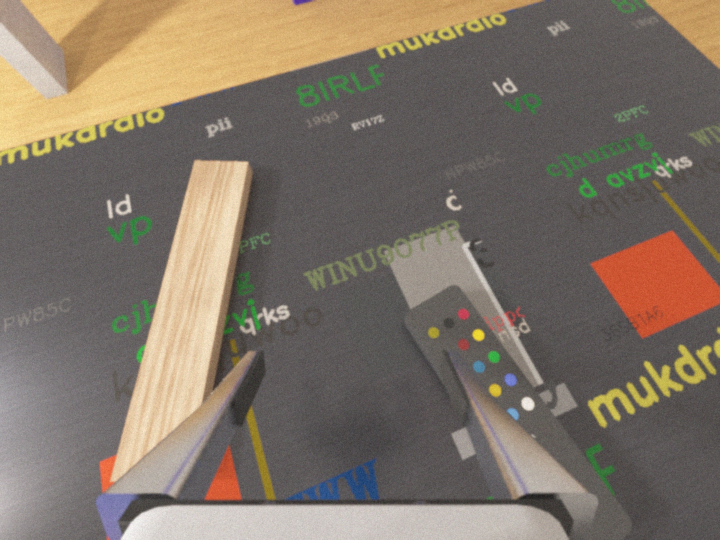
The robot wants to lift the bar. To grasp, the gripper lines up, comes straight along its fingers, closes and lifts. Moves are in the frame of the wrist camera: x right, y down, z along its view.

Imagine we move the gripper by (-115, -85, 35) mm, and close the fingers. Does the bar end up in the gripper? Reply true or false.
false

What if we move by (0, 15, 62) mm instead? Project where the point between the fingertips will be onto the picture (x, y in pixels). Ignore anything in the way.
(354, 357)

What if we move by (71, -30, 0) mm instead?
(513, 293)

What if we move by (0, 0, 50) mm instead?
(354, 337)

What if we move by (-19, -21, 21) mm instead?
(315, 307)
